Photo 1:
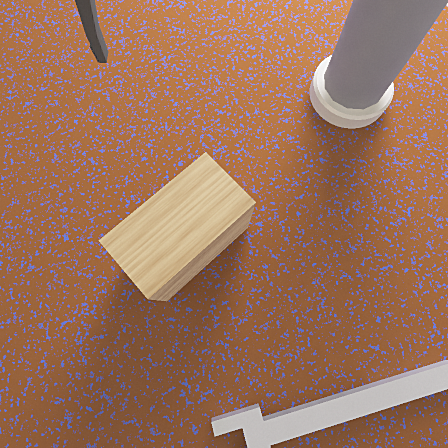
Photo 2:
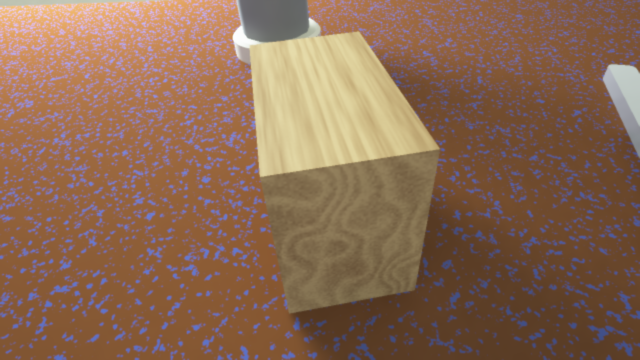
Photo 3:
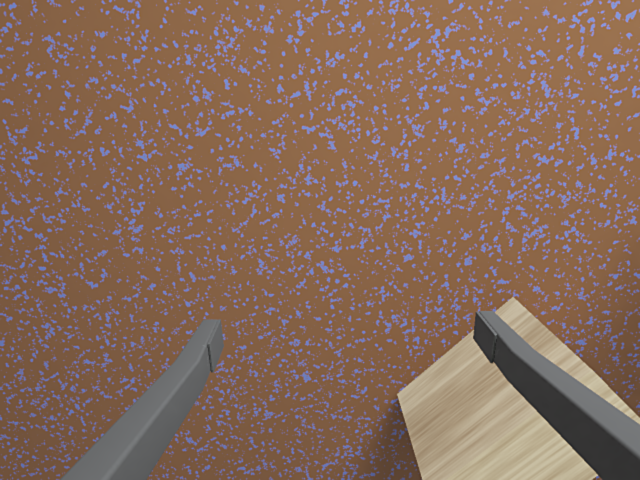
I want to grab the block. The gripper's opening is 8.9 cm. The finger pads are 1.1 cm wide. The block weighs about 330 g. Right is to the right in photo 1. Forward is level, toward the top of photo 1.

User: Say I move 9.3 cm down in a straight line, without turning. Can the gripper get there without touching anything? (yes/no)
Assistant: yes
